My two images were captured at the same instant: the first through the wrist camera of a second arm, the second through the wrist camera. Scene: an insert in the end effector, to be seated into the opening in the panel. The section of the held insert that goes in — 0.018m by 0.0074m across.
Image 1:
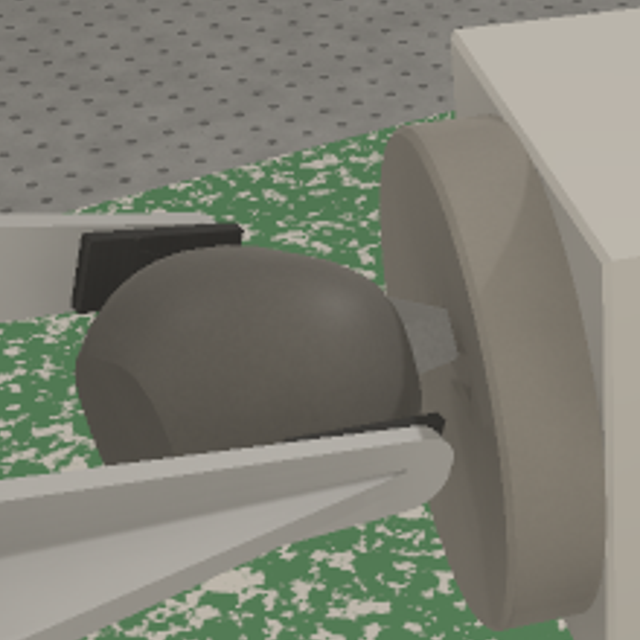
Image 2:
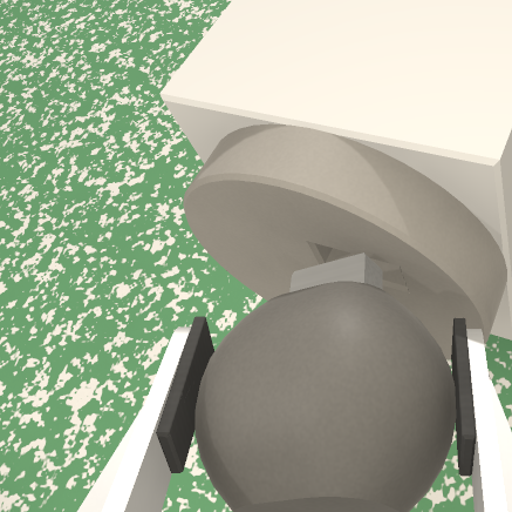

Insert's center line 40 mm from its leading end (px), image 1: (175, 421)
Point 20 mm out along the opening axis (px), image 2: (318, 350)
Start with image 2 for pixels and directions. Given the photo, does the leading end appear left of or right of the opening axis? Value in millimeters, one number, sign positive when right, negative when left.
-3.8
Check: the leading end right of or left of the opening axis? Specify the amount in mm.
Left, 3.8 mm
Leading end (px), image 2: (337, 269)
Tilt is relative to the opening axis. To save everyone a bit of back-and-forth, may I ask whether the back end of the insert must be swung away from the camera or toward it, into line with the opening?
Away
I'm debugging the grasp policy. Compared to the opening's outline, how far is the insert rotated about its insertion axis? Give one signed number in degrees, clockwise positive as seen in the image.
-17°
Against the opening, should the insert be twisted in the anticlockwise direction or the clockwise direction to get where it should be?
clockwise
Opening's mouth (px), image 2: (358, 267)
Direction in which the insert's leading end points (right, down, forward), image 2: [0.01, -0.78, 0.63]
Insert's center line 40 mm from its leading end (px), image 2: (322, 471)
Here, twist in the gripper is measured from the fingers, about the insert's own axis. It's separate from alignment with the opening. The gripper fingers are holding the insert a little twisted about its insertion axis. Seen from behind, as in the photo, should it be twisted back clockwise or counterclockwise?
Clockwise
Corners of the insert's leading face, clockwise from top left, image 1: (384, 295), (446, 308), (458, 355), (395, 341)
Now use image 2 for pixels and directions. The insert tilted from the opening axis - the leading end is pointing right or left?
Left
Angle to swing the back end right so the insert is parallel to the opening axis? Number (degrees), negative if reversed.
-19
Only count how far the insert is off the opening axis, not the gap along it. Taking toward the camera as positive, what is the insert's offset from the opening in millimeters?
2.8 mm
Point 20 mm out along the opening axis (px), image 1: (316, 375)
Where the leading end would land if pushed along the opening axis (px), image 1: (445, 321)
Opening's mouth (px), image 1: (451, 353)
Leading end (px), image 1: (420, 325)
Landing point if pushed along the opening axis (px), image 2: (344, 254)
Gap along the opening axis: 3.8 mm
